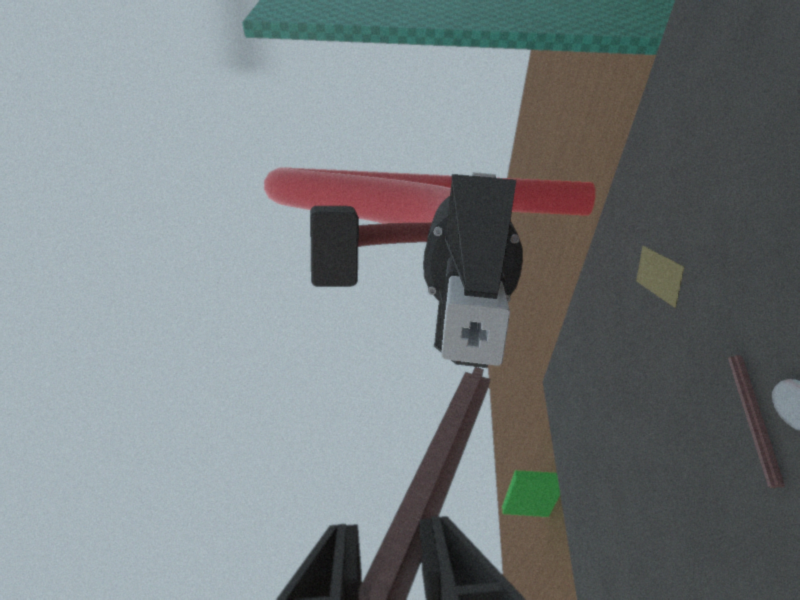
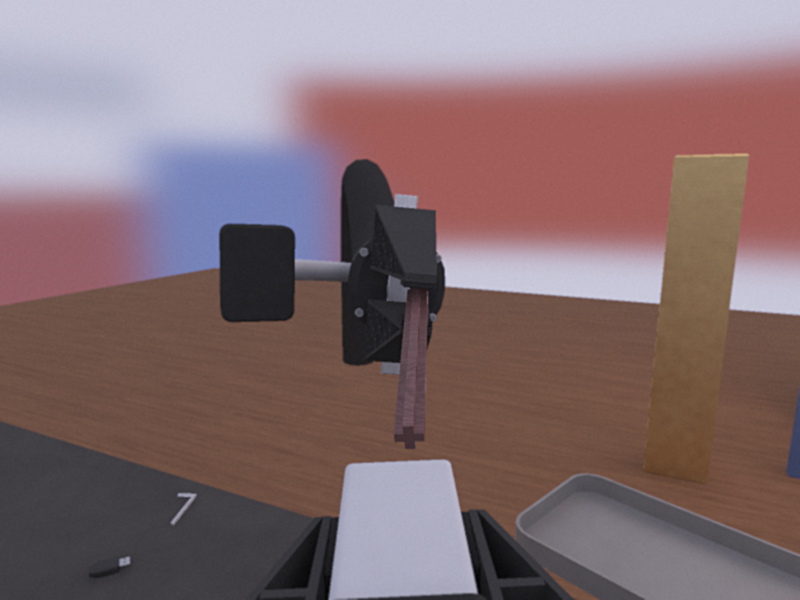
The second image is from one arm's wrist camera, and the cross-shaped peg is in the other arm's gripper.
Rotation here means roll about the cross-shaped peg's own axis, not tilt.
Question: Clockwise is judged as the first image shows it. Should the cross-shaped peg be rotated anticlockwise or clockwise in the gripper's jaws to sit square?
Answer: anticlockwise

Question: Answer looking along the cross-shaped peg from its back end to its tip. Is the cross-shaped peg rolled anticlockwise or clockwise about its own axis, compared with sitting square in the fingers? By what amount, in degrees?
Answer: clockwise, 9°

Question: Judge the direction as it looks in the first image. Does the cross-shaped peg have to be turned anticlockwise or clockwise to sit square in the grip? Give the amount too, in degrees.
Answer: anticlockwise, 9°

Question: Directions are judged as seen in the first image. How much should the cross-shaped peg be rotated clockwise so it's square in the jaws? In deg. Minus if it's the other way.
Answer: -9
